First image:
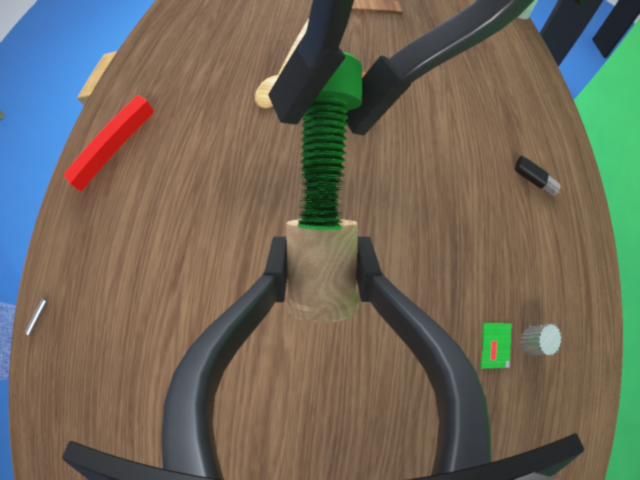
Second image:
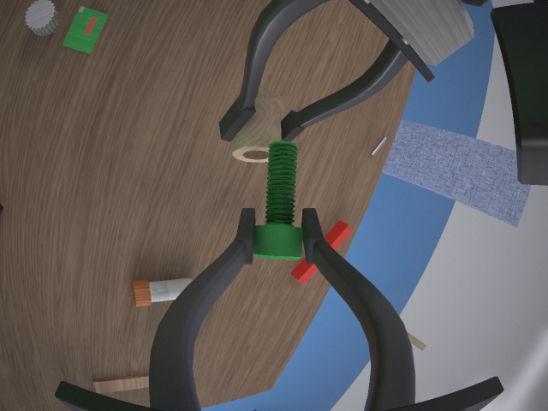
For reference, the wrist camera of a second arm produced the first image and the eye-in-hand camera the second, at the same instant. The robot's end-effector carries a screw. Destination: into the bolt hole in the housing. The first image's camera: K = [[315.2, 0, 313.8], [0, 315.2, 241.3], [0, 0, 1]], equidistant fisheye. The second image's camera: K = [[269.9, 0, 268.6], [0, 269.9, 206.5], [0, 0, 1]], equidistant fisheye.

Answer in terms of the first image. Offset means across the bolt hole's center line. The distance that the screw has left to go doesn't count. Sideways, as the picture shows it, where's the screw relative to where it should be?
Too far left
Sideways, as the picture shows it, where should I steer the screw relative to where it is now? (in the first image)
Further right
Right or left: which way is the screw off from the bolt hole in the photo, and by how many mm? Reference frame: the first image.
Left, 1.0 mm
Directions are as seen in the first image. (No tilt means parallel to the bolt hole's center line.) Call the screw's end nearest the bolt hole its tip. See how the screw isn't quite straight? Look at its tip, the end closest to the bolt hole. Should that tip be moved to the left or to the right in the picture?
Right
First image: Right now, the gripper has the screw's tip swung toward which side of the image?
Left
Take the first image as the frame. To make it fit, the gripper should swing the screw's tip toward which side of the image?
Right
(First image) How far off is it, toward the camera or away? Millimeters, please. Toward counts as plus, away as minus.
+23.0 mm
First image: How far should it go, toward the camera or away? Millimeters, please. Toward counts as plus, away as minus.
-23.0 mm
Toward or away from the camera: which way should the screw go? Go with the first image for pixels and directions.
Away from the camera
